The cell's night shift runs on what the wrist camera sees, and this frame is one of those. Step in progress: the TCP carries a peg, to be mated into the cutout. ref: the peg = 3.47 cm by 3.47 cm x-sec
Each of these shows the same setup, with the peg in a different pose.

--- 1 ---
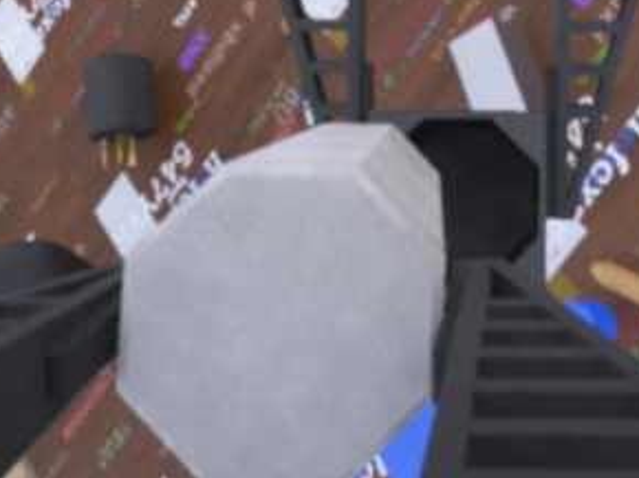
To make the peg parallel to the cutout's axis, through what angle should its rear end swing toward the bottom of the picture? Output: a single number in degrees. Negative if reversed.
-5
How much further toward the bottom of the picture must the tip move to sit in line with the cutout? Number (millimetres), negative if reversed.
-0.6
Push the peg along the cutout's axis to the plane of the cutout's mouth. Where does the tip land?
[361, 204]
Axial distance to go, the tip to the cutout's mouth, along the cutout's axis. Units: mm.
Can't tell exactly when looking along the axis: roughly 4 to 29 mm. A look from the side would settle it.

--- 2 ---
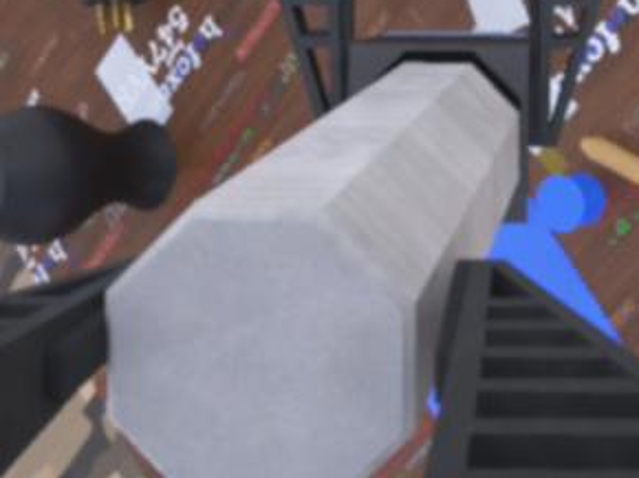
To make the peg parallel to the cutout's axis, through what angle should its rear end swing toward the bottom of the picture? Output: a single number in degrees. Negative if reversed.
-5
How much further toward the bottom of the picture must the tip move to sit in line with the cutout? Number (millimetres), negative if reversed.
-0.8
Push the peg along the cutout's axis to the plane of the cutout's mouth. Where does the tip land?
[441, 136]
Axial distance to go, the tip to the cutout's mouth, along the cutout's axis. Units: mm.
Can't tell exactly when looking along the axis: roughly 6 to 31 mm. A look from the side would settle it.

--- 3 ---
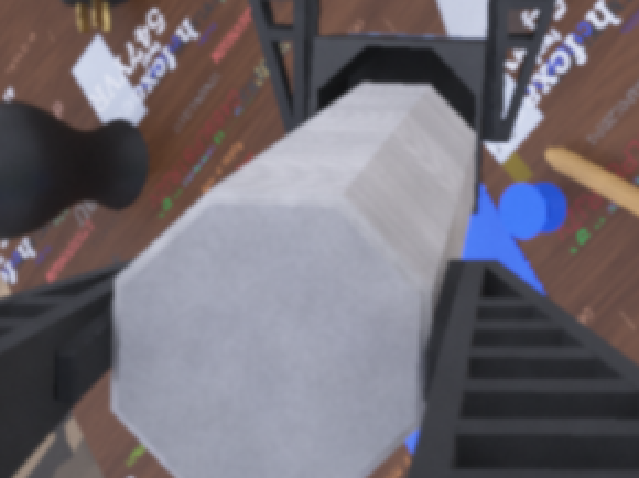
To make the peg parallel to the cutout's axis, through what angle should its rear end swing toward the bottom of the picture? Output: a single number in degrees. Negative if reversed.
-3
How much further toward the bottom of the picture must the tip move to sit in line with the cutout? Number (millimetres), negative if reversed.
-6.3
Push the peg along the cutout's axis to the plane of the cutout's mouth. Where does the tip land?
[402, 152]
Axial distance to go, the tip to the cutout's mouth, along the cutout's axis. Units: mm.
Can't tell exactly when looking along the axis: roughly 15 to 42 mm. A look from the side would settle it.

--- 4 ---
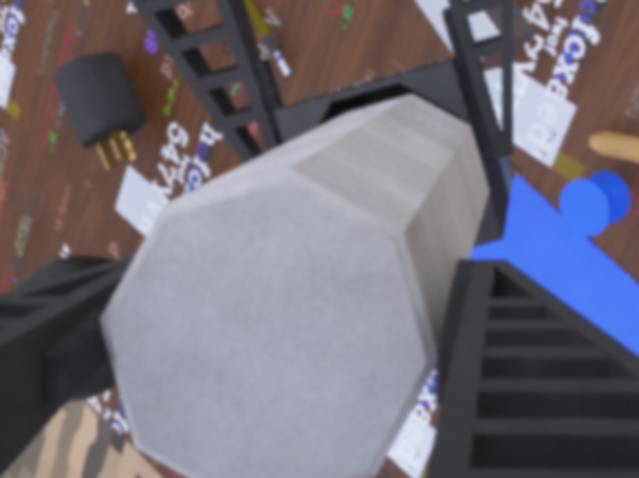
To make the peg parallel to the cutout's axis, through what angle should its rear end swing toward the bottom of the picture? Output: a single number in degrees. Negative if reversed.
-1
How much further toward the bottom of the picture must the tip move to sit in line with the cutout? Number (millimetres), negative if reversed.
-1.0
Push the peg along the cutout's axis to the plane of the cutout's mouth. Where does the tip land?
[404, 179]
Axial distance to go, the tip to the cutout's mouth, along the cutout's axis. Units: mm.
Can't tell exactly when looking along the axis: roughly 0 to 22 mm. A look from the side would settle it.

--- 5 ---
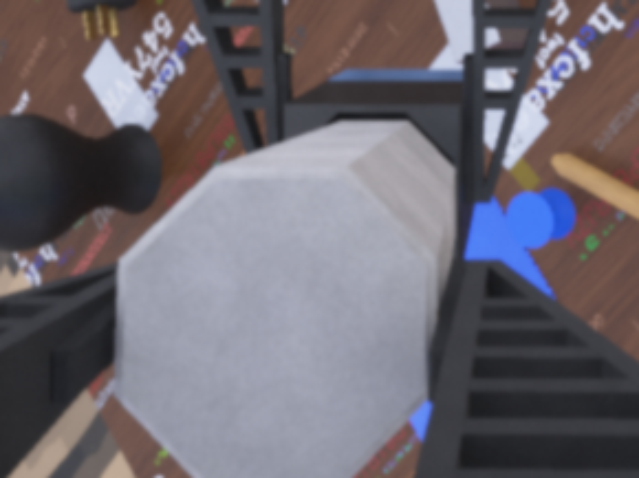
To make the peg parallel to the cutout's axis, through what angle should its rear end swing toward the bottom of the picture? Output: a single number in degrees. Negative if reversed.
5
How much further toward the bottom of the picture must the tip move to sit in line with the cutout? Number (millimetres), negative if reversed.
1.0
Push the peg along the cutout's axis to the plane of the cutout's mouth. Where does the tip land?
[383, 188]
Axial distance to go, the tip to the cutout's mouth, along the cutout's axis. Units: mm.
Can't tell exactly when looking along the axis: roughly 10 to 36 mm. A look from the side would settle it.

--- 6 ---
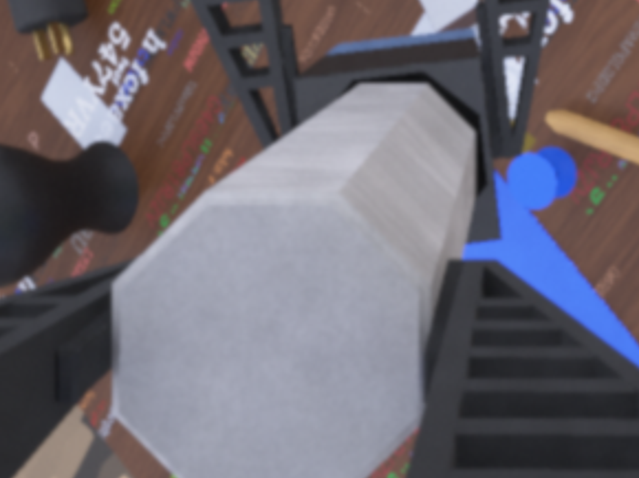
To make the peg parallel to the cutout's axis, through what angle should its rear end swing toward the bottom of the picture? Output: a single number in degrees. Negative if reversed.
1
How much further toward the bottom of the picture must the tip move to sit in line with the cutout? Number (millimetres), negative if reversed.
-0.5
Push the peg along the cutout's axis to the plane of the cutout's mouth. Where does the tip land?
[394, 162]
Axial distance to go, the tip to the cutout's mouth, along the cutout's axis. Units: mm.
Can't tell exactly when looking along the axis: roughly 0 to 21 mm. A look from the side would settle it.

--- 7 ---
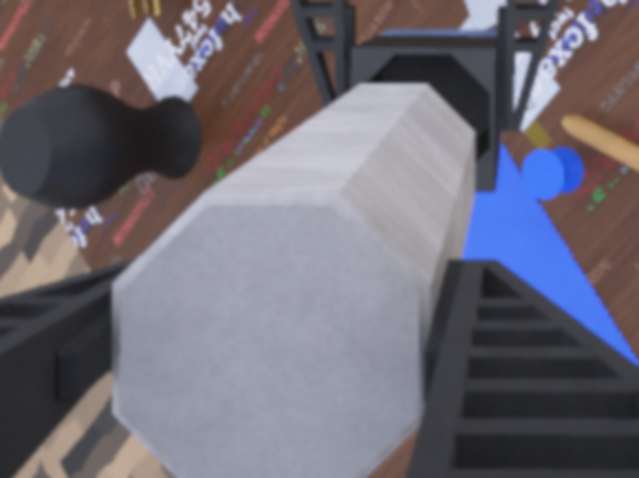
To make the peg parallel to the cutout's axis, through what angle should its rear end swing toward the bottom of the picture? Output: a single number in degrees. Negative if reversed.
0
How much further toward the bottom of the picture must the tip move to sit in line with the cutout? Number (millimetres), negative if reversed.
0.0
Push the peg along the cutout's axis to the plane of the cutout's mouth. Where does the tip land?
[423, 120]
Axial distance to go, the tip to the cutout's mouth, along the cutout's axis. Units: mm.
Can't tell exactly when looking along the axis: roughly 61 to 92 mm. A look from the side would settle it.

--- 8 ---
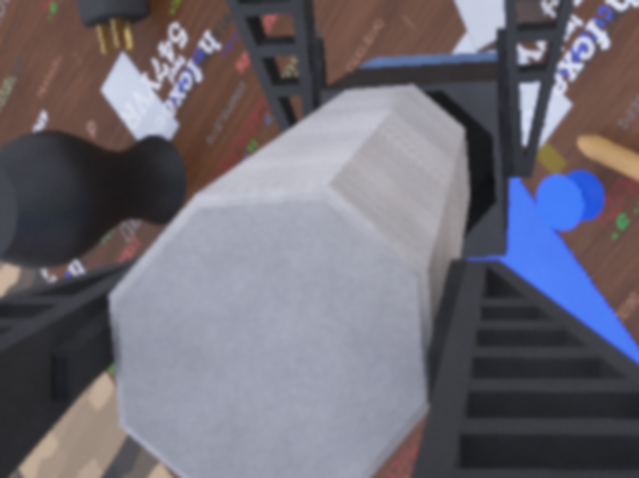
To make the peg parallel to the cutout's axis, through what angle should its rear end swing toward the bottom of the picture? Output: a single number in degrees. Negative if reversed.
0
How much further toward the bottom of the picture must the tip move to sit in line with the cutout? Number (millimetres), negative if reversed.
4.0
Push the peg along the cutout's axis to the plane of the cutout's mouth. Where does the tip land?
[394, 155]
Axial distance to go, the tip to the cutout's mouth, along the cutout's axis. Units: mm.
Can't tell exactly when looking along the axis: roughly 9 to 35 mm. A look from the side would settle it.
